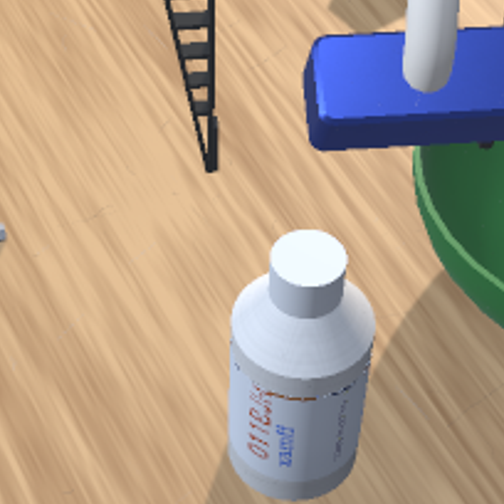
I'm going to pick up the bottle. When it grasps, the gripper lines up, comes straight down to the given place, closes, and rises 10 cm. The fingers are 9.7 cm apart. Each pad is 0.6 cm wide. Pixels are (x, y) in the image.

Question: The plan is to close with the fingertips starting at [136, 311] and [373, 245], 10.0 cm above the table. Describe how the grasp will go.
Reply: It slips out as the fingers close.
